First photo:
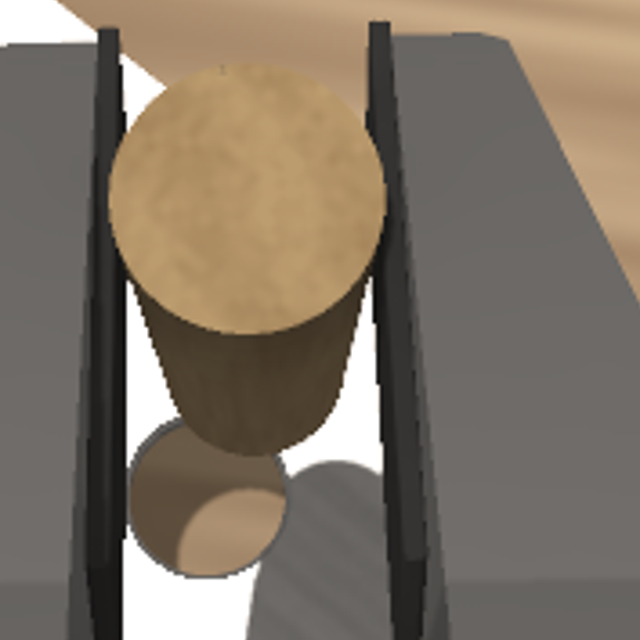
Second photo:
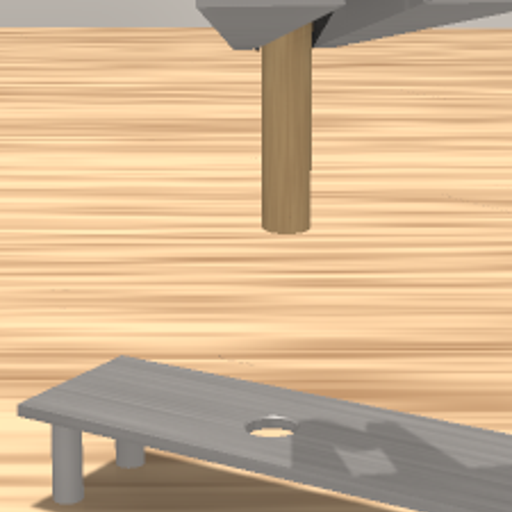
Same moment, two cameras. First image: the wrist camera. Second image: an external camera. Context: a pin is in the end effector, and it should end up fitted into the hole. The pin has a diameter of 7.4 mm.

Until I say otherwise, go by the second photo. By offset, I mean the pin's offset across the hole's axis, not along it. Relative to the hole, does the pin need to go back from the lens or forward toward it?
Forward toward the lens, 1.8 mm.
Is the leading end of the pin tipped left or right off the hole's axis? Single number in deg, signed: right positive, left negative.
0
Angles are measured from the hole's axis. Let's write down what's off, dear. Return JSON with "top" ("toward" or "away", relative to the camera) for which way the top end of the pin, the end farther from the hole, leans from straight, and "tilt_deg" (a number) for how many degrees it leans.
{"top": "toward", "tilt_deg": 3}
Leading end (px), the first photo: [254, 365]
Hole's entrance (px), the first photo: [206, 494]
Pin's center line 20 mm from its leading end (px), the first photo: [251, 296]
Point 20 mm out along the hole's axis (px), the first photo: [197, 440]
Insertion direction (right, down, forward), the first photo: [0.01, 0.31, 0.95]
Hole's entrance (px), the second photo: [271, 426]
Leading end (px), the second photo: [286, 227]
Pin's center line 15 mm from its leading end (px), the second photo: [286, 130]
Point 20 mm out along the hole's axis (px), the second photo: [271, 301]
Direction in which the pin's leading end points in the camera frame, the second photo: [-0.01, 0.97, 0.23]
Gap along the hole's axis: 31.1 mm
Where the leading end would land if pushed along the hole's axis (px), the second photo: [286, 421]
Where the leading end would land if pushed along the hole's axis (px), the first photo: [256, 466]
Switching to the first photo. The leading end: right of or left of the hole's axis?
Right
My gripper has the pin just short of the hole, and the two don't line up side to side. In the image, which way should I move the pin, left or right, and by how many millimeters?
Left, 2.6 mm
